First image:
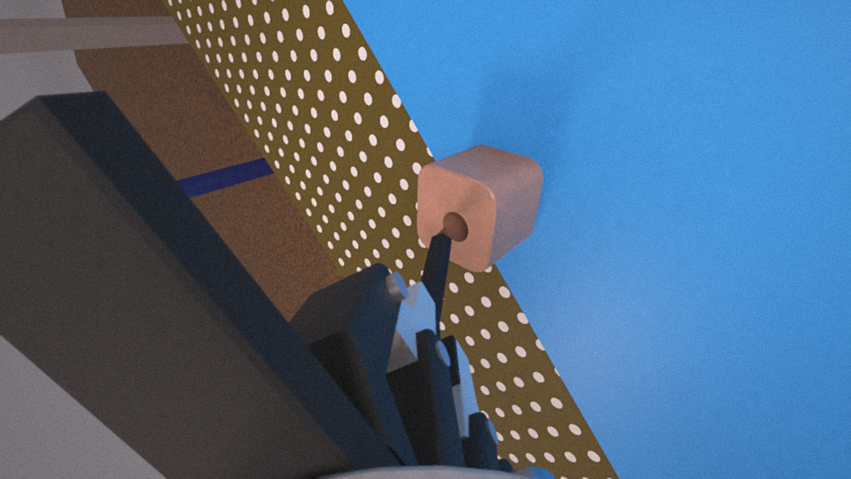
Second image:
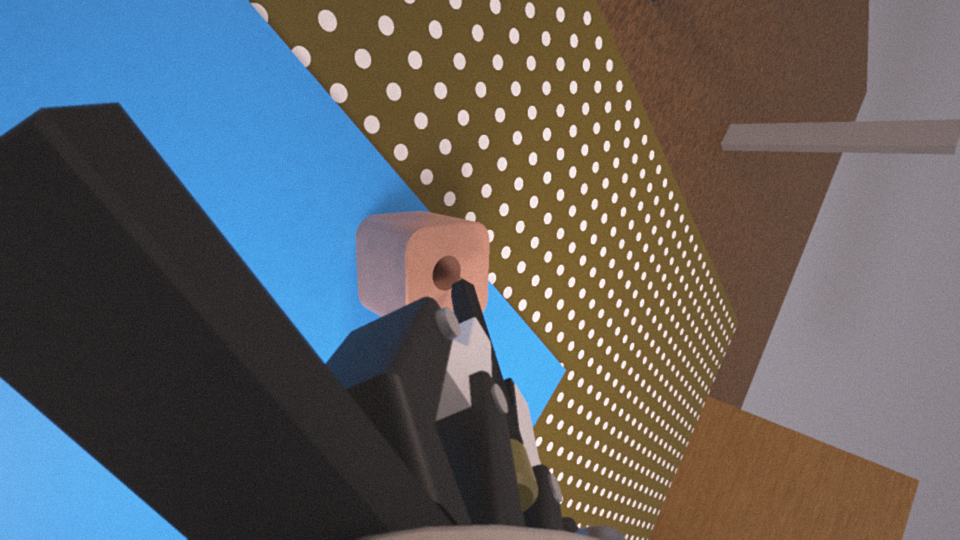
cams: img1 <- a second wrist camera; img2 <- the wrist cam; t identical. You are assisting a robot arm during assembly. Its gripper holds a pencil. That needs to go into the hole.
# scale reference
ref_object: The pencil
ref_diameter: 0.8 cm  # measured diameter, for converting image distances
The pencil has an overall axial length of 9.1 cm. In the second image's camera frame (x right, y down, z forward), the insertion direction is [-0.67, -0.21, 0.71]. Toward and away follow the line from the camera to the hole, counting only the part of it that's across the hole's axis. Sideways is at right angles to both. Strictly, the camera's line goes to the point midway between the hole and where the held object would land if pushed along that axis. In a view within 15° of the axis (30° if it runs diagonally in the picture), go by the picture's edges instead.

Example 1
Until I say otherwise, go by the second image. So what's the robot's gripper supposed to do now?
Swing the pencil's back end 18° toward the top of the picture and 31° away from the viewer, pivoting on its leading end. Move the pencil 1.6 mm toward the viewer. Then slide it straight in.
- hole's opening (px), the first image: (455, 227)
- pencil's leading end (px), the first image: (444, 228)
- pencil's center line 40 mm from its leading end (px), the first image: (431, 290)
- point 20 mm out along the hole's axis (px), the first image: (418, 247)
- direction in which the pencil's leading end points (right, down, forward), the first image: [0.13, -0.46, 0.88]
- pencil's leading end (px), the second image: (459, 277)
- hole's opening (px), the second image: (446, 273)
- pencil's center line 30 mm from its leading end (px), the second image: (468, 316)
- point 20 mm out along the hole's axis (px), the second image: (487, 287)
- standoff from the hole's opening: 4.8 mm
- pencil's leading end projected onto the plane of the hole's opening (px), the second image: (450, 274)
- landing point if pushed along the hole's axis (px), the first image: (452, 224)

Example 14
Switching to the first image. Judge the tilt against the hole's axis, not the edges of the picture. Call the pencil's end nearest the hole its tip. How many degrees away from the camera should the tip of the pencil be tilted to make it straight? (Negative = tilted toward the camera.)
-29°

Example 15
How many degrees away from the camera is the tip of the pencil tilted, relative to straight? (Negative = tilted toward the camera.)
29°

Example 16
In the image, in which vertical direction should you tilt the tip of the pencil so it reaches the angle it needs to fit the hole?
Down

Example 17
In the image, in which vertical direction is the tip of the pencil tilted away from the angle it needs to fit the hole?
Up
